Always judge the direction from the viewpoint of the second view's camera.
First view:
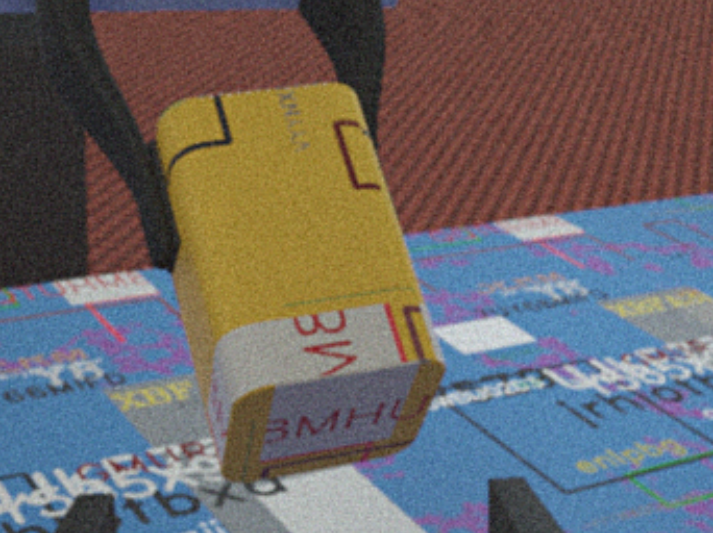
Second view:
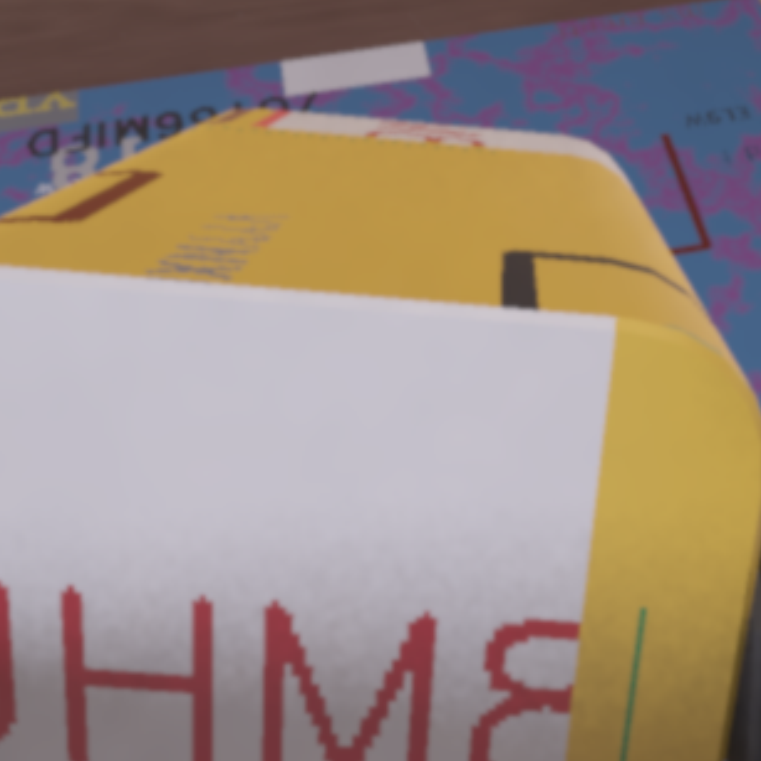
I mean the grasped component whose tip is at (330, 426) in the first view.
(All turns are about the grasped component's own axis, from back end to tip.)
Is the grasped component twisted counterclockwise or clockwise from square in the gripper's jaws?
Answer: Clockwise
